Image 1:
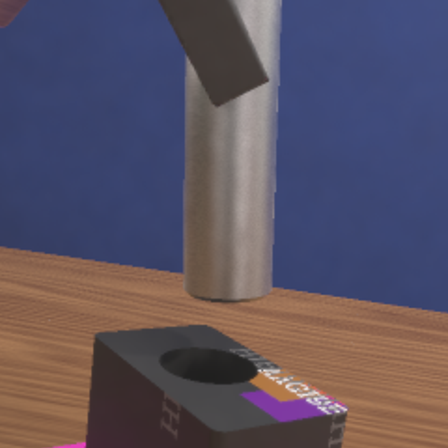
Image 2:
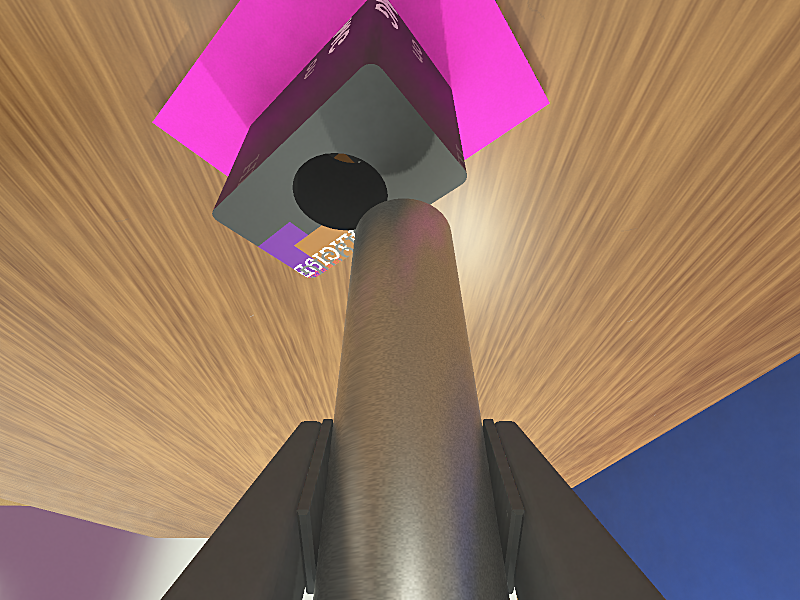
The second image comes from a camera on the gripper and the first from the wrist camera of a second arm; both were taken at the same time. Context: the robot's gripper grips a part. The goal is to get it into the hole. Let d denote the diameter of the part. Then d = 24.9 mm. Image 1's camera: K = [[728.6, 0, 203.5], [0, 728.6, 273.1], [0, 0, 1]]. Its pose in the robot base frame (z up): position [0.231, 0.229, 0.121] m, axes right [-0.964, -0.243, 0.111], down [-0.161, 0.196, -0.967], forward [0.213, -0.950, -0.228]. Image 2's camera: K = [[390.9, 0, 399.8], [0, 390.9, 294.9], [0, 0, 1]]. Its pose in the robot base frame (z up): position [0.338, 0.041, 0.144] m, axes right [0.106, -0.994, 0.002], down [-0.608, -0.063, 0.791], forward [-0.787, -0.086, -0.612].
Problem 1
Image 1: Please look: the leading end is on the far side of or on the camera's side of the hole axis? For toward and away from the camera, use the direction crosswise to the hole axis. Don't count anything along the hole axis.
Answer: far side
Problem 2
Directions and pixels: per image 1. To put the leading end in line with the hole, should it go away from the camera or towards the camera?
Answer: towards
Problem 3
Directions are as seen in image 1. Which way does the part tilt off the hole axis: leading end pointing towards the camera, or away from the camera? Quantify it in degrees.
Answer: towards, 1 degree
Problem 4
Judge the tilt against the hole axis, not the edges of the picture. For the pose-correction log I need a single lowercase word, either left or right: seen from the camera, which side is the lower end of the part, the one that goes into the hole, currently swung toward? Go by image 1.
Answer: right
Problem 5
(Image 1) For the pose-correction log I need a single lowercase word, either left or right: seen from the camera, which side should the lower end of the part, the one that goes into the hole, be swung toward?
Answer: left
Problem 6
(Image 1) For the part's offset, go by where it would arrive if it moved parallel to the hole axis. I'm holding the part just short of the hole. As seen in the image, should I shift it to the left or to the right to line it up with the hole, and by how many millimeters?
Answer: To the left, 3 mm
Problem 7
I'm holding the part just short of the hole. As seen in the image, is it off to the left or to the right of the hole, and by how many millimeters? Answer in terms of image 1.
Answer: To the right, 3 mm
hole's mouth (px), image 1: (208, 364)
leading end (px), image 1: (227, 293)
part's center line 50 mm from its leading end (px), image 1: (231, 113)
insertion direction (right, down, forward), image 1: [-0.11, 0.97, 0.23]
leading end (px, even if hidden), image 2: (403, 236)
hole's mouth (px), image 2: (340, 195)
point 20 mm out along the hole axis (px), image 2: (333, 245)
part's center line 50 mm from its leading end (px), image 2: (407, 417)
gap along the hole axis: 16 mm
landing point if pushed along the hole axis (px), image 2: (402, 198)
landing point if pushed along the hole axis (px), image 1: (220, 345)
